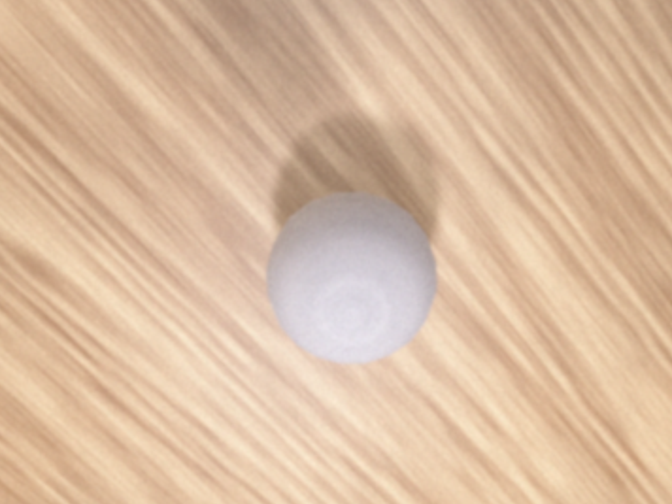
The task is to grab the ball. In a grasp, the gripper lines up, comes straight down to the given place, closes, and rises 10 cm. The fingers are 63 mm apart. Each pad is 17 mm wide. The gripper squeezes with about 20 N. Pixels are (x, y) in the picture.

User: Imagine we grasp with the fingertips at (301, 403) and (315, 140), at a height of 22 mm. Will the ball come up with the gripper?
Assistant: Yes
